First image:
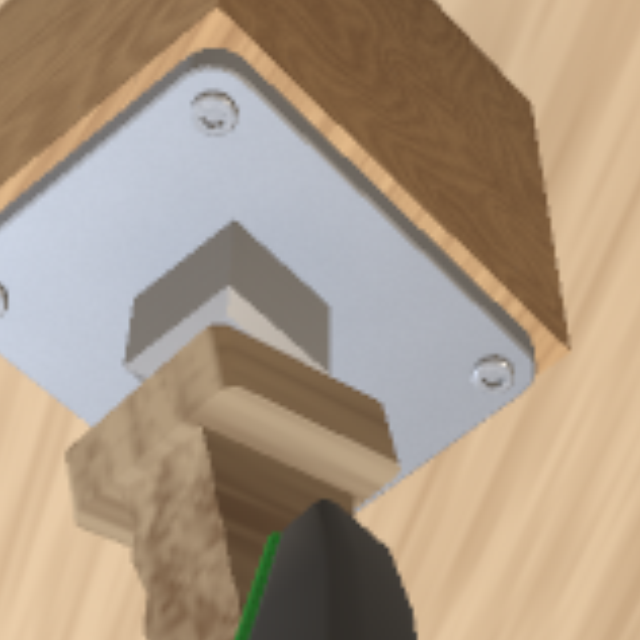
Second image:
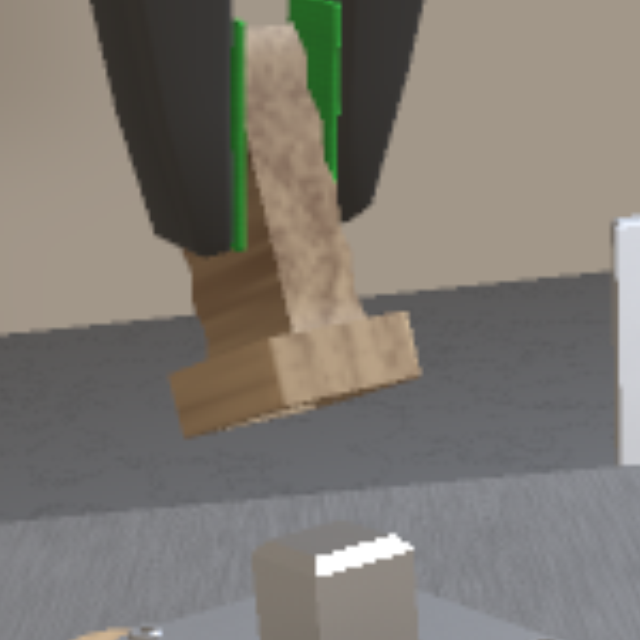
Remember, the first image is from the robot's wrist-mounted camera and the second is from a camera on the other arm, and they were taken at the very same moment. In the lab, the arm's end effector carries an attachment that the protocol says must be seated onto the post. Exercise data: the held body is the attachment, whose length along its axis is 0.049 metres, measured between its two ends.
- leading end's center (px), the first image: [226, 430]
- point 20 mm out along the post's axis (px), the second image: [319, 402]
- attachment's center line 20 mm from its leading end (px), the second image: [267, 264]
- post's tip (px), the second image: [330, 537]
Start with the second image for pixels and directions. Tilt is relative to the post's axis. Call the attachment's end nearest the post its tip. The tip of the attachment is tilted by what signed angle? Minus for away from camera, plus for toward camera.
+15°
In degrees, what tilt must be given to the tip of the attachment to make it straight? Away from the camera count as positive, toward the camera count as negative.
+15°
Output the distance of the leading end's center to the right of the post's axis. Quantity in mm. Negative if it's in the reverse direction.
-2.6
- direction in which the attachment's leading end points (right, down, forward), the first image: [-0.28, -0.75, 0.60]
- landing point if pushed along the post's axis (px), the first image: [235, 323]
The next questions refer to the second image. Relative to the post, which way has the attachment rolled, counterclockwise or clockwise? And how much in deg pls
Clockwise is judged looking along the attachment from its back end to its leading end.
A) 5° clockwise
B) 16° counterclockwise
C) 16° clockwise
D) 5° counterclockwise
D
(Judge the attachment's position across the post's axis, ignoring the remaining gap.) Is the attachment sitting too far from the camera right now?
No
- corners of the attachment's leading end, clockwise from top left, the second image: [178, 440], [278, 409], [427, 376], [320, 408]
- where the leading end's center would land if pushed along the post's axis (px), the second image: [313, 555]
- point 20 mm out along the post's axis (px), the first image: [218, 483]
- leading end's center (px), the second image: [300, 409]
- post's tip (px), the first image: [226, 380]
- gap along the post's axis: 21.1 mm
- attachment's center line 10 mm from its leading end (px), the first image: [241, 500]
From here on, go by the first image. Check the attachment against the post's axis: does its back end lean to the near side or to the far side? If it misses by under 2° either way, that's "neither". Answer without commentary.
far side
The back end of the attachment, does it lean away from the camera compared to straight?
Yes
